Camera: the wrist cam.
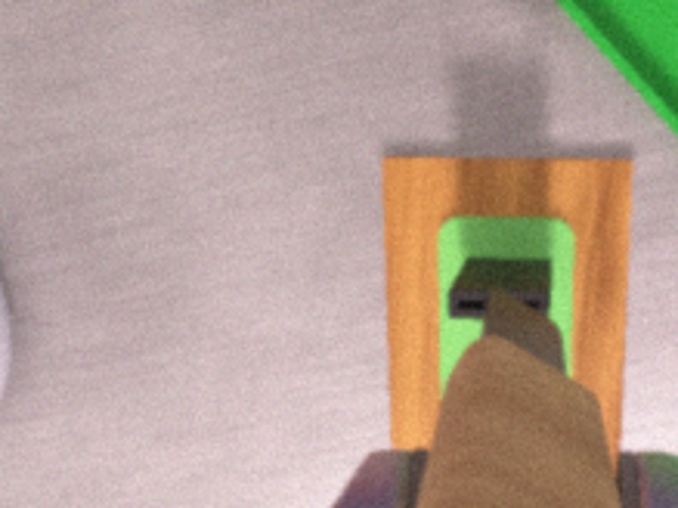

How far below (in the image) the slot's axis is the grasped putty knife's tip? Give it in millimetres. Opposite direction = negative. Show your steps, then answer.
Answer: Leading end at (524, 305), slot at (498, 305)
Gap along the axis ≈ 10.5 mm
Pushed straight in, it lands at (526, 296)
Its miss has a component of 9.6 px toward the top of the picture
Scale that way ≈ 4.6 px/mm
Offset = 9.6 / 4.6 = 2.1 mm
=> -2.1
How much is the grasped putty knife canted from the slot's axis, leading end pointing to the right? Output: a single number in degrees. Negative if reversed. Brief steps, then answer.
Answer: Leading end at (524, 305)
50 mm back along its center line: (524, 369)
If it were straight, that would be at (513, 364)
The difference has a component of 10.7 px to the right
At about 5.97 px/mm, that's 10.7 / 5.97 = 1.8 mm
Its back end leans asin(1.8 / 50) = 2° that way, so its leading end points to the left
=> -2
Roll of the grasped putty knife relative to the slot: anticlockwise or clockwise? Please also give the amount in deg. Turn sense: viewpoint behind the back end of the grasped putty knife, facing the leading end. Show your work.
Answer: Across its leading end, its midline runs from (495, 287) to (553, 323)
Matched to the slot, that would run from (490, 305) to (558, 305)
So it's rolled about 31° clockwise
=> 31° clockwise
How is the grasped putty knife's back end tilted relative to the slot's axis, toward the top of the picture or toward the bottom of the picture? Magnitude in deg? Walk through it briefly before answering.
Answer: Leading end at (524, 305)
50 mm back along its center line: (524, 369)
If it were straight, that would be at (513, 364)
The difference has a component of 4.7 px toward the bottom of the picture
At about 5.84 px/mm, that's 4.7 / 5.84 = 0.8 mm
Its back end leans asin(0.8 / 50) = 1° that way, so its leading end points toward the top of the picture
=> 1° down
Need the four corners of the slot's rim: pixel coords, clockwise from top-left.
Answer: (457, 299), (539, 301), (539, 311), (457, 310)
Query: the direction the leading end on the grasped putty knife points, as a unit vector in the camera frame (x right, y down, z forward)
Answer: [0.01, -0.37, 0.93]
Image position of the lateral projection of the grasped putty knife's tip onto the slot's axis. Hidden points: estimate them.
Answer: (495, 315)
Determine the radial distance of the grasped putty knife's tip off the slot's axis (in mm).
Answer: 6.4
